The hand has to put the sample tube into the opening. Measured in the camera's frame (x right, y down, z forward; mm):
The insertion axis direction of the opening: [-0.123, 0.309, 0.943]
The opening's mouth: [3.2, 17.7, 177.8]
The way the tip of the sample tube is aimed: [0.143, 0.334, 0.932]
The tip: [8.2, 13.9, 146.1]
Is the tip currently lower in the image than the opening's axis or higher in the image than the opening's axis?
lower

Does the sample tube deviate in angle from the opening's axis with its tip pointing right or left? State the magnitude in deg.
15° right

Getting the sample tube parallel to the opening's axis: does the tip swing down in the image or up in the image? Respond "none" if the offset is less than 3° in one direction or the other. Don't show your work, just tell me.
none

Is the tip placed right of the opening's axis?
yes
